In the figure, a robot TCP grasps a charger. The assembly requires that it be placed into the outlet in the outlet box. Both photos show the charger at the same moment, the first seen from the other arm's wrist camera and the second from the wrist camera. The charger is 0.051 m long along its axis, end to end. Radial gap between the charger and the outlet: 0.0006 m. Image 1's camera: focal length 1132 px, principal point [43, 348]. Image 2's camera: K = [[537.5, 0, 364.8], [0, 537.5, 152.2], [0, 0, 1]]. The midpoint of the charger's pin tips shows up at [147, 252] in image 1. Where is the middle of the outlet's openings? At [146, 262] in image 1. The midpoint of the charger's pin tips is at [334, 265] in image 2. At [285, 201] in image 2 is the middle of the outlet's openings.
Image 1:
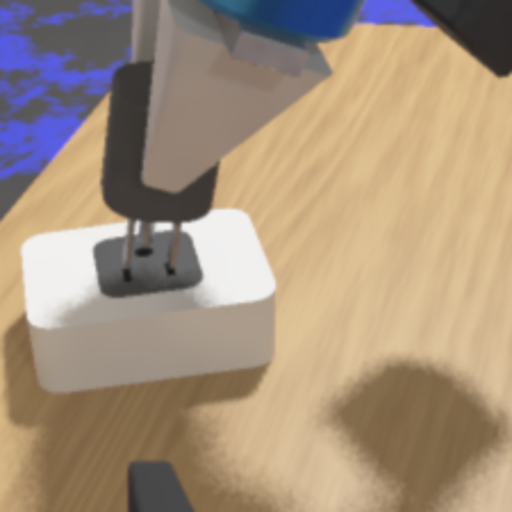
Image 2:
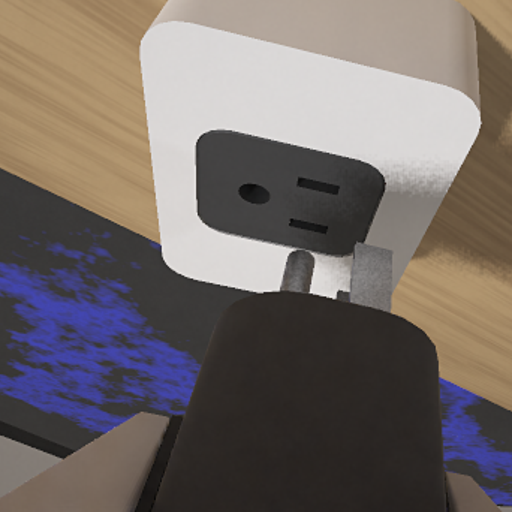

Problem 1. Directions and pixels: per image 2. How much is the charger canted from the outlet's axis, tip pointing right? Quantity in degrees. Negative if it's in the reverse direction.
0
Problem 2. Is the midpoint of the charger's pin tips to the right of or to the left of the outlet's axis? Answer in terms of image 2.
Right
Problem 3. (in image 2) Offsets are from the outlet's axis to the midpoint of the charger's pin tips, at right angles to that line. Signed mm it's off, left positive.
-11.0 mm
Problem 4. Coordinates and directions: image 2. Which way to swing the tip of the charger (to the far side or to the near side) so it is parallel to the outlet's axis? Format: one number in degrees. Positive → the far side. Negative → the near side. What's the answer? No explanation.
-11
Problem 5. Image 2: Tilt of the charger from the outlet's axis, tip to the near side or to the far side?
Far side
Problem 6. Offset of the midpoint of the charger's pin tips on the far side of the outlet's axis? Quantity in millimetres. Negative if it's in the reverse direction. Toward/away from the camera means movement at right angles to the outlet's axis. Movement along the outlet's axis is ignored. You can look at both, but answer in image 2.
0.7
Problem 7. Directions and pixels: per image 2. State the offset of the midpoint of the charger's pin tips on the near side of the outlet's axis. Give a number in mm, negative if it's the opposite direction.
-0.7
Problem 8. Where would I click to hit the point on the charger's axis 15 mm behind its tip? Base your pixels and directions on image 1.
[153, 206]
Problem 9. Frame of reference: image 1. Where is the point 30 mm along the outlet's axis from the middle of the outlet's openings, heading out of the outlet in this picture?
[139, 174]
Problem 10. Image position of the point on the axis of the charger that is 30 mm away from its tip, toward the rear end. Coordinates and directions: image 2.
[309, 441]
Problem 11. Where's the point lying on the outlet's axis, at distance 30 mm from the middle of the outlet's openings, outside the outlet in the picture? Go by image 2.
[242, 361]
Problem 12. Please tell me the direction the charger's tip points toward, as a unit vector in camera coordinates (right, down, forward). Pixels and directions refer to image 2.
[0.06, -0.58, 0.81]
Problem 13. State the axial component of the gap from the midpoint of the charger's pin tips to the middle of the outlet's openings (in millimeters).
10.8 mm
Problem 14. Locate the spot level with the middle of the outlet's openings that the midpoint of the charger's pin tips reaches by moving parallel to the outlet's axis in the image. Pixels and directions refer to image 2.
[343, 215]
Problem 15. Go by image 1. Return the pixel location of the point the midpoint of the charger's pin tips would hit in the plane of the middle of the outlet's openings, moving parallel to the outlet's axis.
[149, 283]
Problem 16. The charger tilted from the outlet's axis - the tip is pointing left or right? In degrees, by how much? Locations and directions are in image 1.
Left, 11°
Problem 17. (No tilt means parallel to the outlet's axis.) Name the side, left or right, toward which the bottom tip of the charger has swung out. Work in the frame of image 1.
left
